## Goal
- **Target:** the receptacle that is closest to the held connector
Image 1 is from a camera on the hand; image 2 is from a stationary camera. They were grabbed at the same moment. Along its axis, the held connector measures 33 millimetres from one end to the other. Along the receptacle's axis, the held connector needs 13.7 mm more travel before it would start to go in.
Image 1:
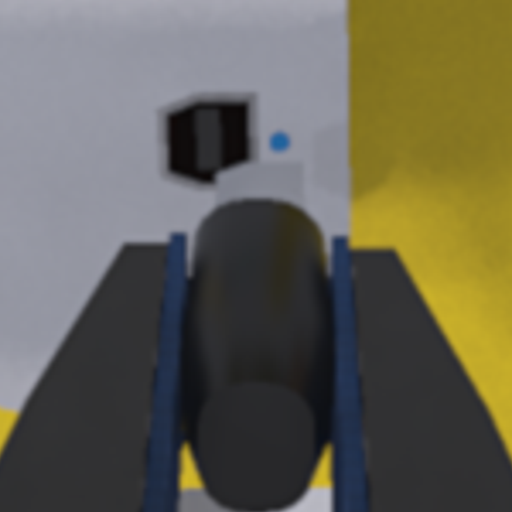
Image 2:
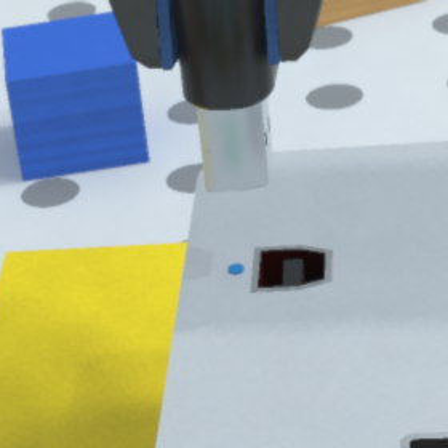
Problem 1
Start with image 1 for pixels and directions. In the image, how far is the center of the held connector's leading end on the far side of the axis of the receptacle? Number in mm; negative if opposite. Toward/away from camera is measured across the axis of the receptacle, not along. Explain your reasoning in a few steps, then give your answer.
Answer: Image 1: tip at [259, 202], receptacle at [208, 142]
Image 2: tip at [240, 175], receptacle at [292, 267]
Let g be the gap along the axis, d the offset away from image 1's camera, and s the offset to the right in image 1
s ≈ 5.0 mm
In image 1 it looks 4.7 mm out along the axis: 0.44 g + 0.9 d - 0.04 s = 4.7
In image 2 it looks 11.4 mm out along the axis: 0.85 g + 0.52 d + 0.09 s = 11.4
Solving: g = 13.6 mm, d = -1.2 mm
So: -1.2
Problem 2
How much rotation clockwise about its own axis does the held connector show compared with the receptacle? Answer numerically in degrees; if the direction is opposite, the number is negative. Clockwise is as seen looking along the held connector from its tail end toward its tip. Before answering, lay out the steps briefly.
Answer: Across its tip, its midline runs from [217, 201] to [301, 203]
Matched to the receptacle, that would run from [217, 203] to [301, 201]
So it's rolled about 2° clockwise
So: +2
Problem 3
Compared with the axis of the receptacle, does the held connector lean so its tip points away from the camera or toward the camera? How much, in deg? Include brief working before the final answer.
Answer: If it were straight, the held connector would be seen about 28° from end-on
It's seen about 28° from end-on
Its tail end leans 28 - 28 = 0°
So: 0°
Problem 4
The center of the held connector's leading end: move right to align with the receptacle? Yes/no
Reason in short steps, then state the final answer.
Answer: Tip at [259, 202], receptacle at [208, 142]
Gap along the axis ≈ 13.7 mm
Pushed straight in, it lands at [260, 133]
Its miss has a component of 51.8 px right
Scale that way ≈ 10.42 px/mm
Offset = 51.8 / 10.42 = 5.0 mm
So: No
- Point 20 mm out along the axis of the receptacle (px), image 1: [198, 249]
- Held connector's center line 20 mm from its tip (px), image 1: [257, 334]
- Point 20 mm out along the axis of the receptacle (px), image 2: [279, 121]
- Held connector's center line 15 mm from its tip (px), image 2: [228, 59]
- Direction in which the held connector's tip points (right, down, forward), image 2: [0.14, 0.81, 0.56]
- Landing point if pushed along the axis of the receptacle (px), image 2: [250, 273]
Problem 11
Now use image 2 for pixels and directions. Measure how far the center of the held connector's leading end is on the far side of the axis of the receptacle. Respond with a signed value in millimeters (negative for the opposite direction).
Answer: -0.4
